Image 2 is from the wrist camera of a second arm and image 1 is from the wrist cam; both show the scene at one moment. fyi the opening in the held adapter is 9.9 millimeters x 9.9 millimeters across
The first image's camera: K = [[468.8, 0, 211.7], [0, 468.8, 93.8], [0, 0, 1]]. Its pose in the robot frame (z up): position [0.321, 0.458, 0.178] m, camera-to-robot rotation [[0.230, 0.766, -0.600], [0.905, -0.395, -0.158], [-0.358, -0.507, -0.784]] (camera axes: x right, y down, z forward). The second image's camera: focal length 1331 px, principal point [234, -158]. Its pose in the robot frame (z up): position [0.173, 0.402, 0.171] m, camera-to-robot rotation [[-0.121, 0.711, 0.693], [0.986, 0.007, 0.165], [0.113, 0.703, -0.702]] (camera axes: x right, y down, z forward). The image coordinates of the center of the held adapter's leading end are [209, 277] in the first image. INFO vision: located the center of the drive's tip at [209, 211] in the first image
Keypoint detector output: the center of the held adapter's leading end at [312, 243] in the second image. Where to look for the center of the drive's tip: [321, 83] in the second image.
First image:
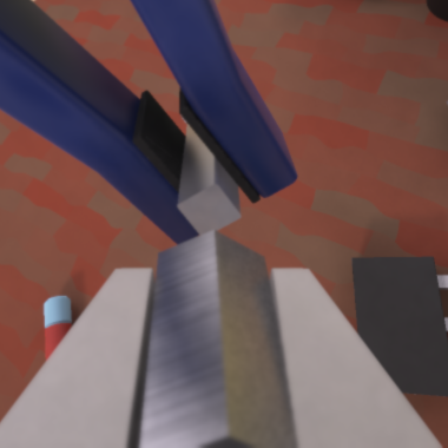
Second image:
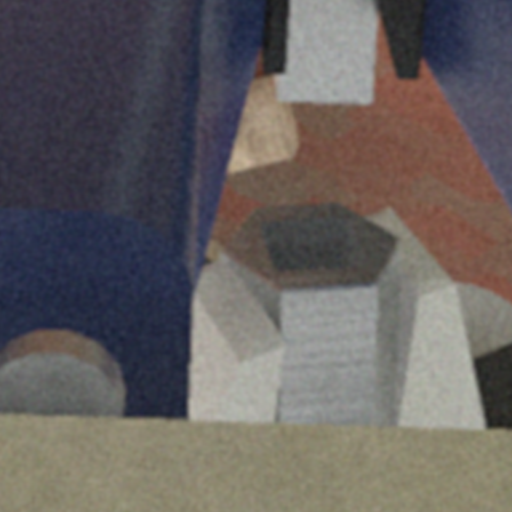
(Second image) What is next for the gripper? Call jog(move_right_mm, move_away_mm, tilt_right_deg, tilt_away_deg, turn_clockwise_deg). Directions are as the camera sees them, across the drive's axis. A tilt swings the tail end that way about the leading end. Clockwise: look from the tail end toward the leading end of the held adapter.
jog(-0.1, -0.1, -1, -2, -8)
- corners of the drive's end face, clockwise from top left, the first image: [176, 205], [216, 182], [242, 217], [202, 238]
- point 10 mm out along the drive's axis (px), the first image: [209, 245]
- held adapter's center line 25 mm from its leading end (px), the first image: [217, 440]
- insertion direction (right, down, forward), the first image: [0.00, -0.37, 0.93]
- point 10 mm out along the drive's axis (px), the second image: [315, 174]
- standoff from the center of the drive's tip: 17.8 mm
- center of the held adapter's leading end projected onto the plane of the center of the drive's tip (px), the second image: [321, 83]
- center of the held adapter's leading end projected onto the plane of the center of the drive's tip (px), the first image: [209, 211]
